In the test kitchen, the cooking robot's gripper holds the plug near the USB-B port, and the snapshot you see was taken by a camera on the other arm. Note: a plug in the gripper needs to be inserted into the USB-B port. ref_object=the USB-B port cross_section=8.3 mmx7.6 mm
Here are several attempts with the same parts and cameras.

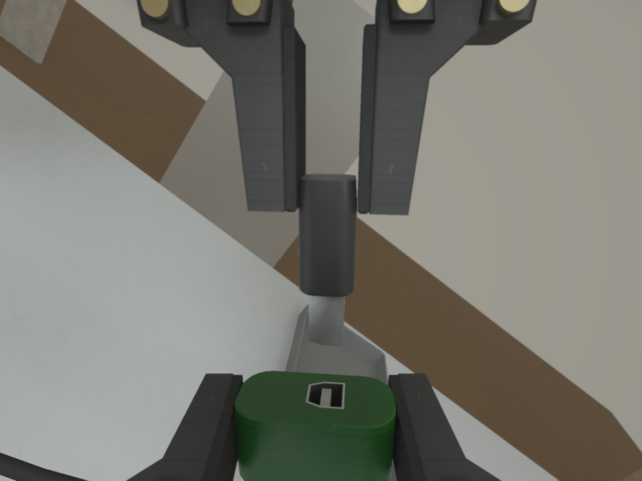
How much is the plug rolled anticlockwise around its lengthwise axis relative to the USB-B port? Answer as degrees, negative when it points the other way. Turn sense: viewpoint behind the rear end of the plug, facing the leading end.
0
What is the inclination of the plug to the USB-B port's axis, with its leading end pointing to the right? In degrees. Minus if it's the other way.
0
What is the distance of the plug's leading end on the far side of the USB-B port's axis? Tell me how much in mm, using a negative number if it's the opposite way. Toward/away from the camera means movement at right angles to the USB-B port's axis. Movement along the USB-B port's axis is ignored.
0.0
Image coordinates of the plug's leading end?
(326, 336)
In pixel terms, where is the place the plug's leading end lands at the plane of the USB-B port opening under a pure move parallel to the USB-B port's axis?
(325, 394)

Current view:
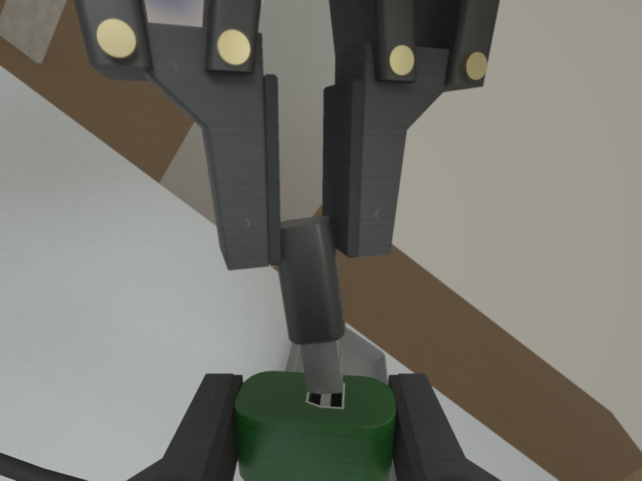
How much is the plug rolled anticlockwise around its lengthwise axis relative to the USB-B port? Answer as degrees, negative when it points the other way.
2
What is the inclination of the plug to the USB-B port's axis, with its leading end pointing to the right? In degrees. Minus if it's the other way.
8
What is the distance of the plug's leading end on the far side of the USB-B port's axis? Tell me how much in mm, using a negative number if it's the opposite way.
-5.8
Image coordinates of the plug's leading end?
(325, 383)
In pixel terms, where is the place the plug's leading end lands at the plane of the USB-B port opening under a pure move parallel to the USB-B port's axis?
(325, 411)

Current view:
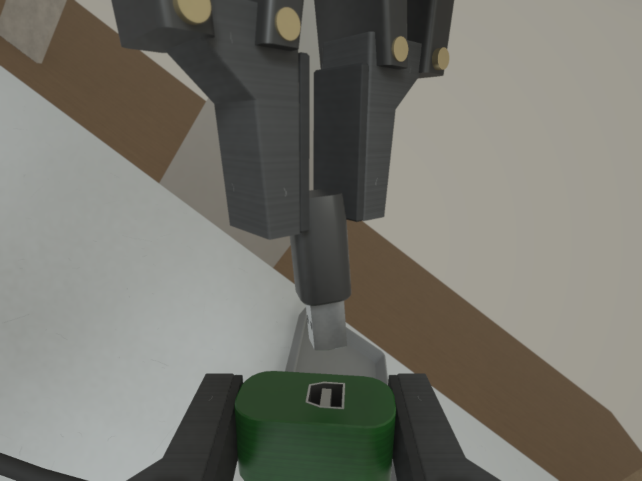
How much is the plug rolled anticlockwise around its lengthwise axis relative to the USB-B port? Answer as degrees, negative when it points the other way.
19
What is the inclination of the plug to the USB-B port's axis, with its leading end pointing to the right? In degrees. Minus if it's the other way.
5
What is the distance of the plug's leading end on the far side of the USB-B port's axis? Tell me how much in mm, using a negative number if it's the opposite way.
4.5
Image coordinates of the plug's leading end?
(327, 341)
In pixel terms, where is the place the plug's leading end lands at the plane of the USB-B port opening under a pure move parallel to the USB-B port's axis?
(326, 382)

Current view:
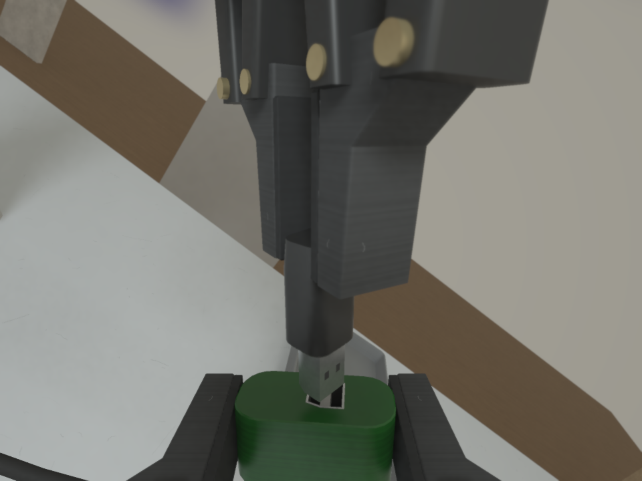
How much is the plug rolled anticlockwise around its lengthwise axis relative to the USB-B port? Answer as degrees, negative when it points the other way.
-37
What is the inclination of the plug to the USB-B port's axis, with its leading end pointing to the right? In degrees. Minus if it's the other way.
0
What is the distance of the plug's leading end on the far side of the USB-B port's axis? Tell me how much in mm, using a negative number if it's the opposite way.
-2.2
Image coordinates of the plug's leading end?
(319, 385)
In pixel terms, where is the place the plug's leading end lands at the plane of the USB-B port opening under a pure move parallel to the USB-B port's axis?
(319, 400)

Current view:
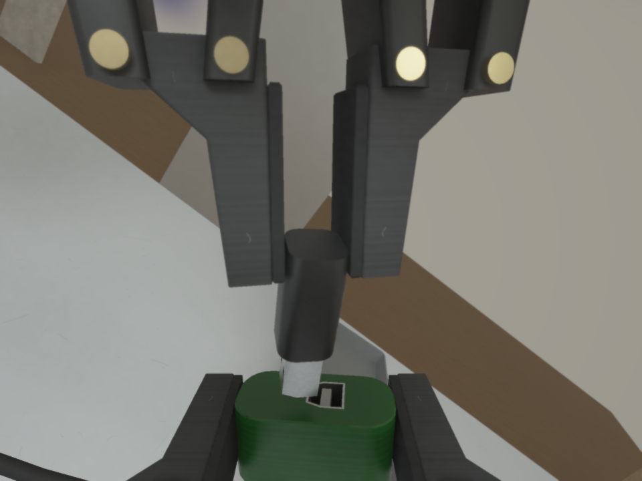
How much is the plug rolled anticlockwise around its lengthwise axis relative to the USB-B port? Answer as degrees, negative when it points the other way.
17
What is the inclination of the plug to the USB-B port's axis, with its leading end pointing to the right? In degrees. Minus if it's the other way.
-6
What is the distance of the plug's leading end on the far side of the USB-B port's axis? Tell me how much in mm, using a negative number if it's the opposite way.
-2.9
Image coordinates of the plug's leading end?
(297, 383)
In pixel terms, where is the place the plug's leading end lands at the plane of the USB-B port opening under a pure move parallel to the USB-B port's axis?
(297, 402)
